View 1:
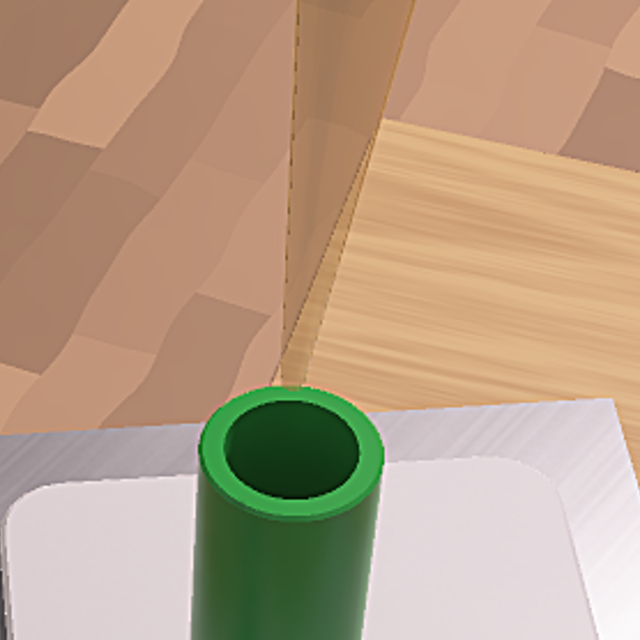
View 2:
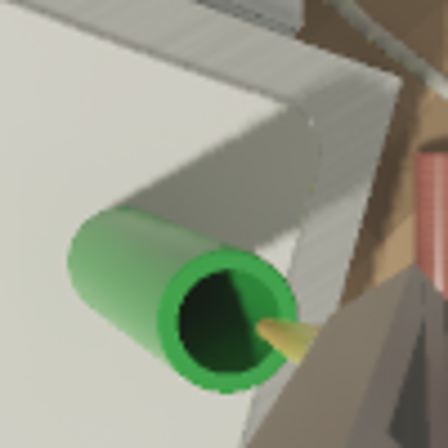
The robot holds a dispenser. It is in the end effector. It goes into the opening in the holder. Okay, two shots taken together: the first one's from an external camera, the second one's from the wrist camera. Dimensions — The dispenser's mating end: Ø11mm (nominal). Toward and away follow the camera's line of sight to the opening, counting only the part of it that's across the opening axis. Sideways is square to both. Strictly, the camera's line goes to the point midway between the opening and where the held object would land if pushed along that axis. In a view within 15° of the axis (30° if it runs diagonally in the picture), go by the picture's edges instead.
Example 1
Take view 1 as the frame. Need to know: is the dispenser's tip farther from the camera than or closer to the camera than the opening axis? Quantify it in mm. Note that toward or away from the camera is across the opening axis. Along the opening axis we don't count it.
Closer, 1.4 mm

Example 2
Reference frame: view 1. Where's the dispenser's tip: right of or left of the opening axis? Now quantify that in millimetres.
Left, 0.5 mm

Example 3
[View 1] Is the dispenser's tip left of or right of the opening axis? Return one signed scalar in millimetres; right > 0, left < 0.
-0.5

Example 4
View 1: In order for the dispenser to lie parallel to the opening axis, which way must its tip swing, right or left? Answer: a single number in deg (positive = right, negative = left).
3

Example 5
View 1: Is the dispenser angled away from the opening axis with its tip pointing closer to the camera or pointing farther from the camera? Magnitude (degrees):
Farther, 1°
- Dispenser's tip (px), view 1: (292, 382)
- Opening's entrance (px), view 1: (291, 449)
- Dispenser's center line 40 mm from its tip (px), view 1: (348, 41)
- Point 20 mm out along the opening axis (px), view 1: (304, 298)
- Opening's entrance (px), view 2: (229, 322)
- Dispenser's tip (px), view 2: (266, 327)
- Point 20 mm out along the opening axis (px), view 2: (284, 351)
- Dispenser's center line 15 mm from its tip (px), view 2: (306, 345)
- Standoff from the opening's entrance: 10.6 mm
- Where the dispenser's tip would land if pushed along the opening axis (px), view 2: (238, 313)
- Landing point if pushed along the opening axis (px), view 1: (285, 459)
